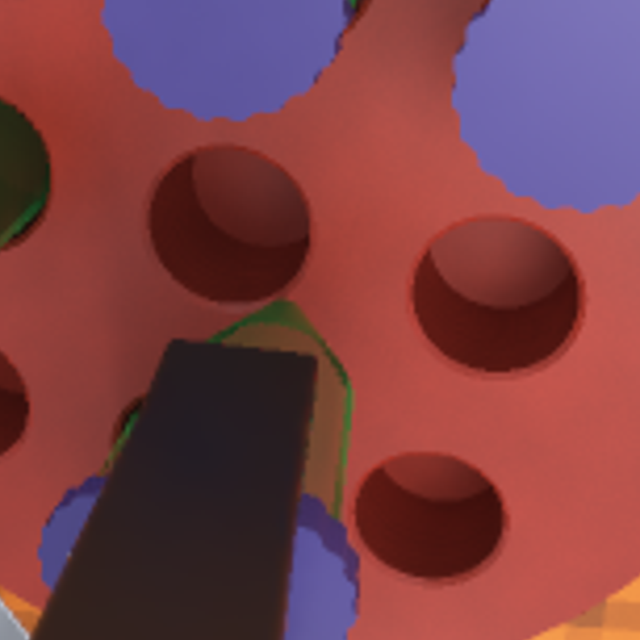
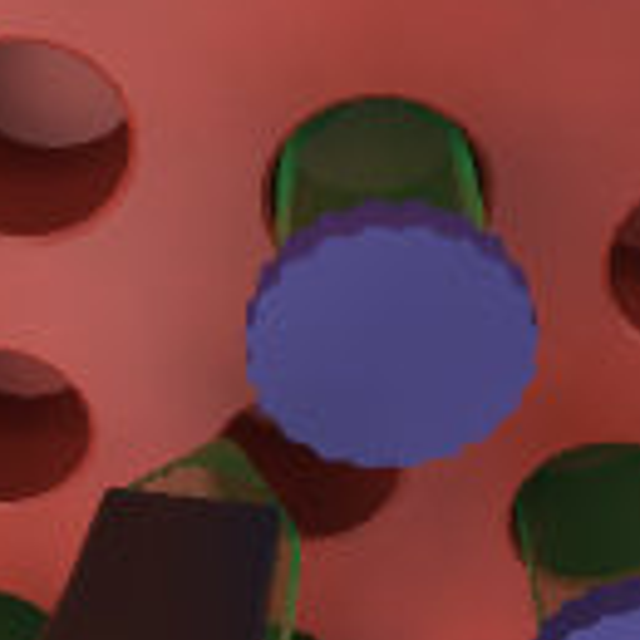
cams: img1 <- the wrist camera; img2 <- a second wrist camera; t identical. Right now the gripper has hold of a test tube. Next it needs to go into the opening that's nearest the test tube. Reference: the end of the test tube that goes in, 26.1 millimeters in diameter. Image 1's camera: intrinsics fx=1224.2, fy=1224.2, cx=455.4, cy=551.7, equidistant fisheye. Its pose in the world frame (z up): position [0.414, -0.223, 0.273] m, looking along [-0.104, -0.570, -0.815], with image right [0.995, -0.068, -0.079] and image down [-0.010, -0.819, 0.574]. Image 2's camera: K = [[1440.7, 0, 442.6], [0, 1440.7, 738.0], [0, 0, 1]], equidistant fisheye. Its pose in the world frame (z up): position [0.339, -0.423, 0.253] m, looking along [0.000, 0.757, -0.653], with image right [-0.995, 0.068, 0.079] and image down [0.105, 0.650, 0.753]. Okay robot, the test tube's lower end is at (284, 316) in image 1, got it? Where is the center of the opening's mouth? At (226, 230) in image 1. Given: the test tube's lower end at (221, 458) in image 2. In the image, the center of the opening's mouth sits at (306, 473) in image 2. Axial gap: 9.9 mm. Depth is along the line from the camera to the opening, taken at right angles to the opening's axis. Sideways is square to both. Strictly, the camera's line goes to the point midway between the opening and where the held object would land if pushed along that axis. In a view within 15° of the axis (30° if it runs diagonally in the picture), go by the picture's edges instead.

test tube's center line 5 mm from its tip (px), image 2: (217, 477)
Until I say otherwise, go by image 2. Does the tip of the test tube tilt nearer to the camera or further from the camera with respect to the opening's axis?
further
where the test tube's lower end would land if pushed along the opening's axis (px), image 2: (224, 416)
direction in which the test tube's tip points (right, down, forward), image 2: [0.00, -0.67, 0.74]
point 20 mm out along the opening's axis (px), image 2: (308, 562)
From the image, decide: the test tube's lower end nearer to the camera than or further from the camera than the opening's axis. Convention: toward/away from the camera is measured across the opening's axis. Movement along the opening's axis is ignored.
nearer
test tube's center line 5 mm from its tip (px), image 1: (280, 332)
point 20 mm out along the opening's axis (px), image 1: (195, 275)
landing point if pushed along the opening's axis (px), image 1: (295, 292)
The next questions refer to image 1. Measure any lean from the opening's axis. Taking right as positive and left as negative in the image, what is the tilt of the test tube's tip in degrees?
-8°
